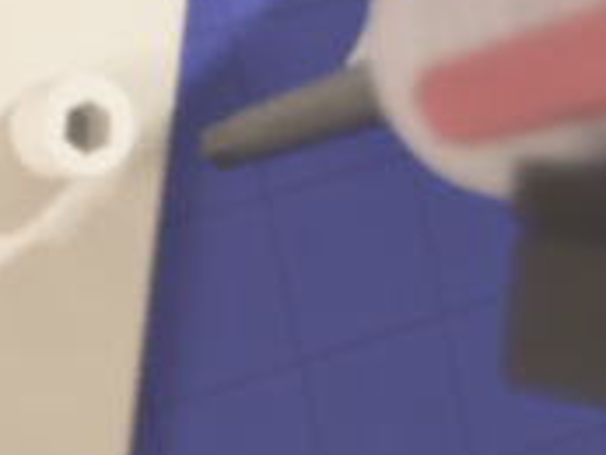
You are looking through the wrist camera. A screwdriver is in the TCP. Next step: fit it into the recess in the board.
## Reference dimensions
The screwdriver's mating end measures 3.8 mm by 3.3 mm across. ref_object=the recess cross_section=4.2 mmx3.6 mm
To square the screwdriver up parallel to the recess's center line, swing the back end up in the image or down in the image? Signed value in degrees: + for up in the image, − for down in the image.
-4
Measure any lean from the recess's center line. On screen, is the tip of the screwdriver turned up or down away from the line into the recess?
down
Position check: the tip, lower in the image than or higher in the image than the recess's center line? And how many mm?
lower, 1.0 mm
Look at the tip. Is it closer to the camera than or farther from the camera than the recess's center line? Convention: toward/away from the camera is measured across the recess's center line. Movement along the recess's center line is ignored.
farther
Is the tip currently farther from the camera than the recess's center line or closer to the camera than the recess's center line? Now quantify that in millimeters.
farther, 8.5 mm
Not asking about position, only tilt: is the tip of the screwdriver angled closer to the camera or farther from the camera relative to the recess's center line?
farther
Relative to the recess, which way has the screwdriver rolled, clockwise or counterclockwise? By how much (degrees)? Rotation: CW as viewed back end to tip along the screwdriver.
counterclockwise, 2°
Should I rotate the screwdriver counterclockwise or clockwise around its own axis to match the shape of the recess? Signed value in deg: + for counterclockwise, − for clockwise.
-2
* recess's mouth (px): (88, 128)
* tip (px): (222, 146)
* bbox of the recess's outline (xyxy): [64, 100, 113, 155]
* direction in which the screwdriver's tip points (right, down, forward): [-0.20, 0.00, 0.98]
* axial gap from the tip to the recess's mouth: 4.6 mm
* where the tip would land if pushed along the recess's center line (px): (194, 144)
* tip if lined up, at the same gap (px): (115, 128)
